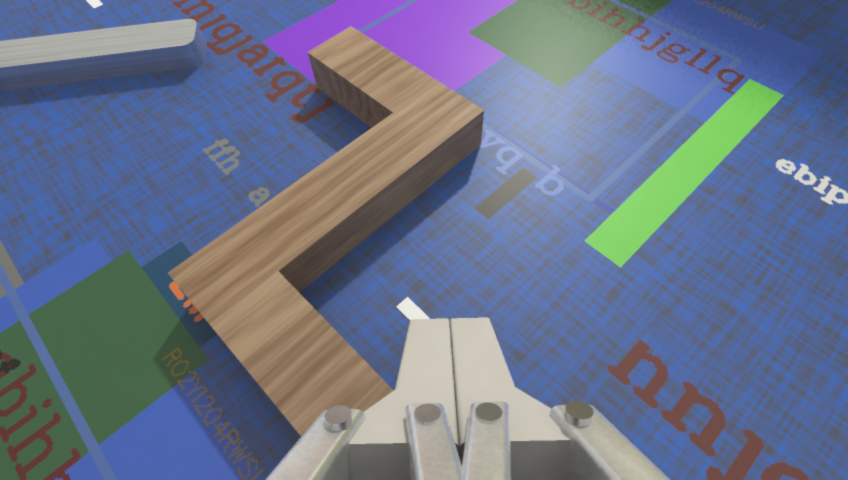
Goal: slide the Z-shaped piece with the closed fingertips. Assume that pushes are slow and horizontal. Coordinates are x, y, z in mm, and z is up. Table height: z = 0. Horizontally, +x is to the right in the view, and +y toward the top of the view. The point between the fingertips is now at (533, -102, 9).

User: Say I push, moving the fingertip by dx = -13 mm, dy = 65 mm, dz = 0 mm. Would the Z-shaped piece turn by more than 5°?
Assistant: Yes.

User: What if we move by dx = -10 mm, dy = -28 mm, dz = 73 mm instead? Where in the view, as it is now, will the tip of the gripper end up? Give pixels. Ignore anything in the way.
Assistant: (357, 360)

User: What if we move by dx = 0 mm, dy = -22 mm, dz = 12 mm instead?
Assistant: (454, 432)
